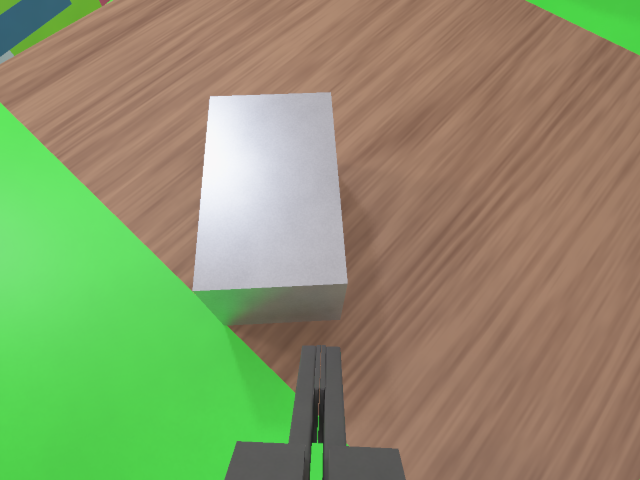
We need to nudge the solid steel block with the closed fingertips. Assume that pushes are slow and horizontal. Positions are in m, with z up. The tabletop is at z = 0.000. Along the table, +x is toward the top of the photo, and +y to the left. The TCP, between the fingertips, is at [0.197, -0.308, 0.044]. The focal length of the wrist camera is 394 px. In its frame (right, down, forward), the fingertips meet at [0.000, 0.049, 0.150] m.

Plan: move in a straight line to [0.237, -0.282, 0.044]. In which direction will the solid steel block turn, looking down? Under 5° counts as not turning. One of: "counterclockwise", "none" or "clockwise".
clockwise
